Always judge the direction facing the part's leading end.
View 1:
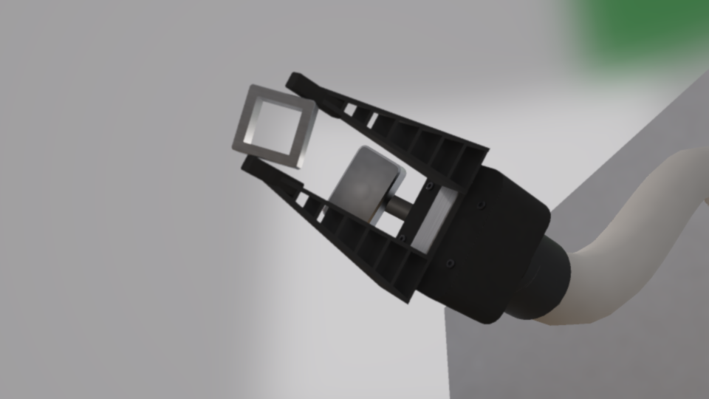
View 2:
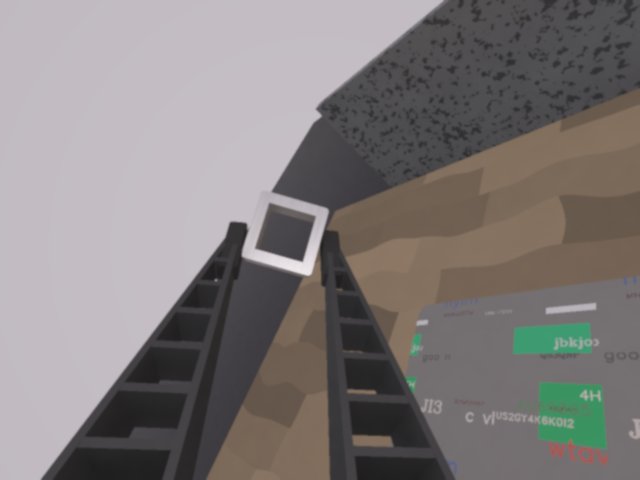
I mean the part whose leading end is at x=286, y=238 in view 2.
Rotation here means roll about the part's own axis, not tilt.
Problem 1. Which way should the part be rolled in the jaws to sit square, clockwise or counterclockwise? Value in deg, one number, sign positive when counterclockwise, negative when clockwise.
-11
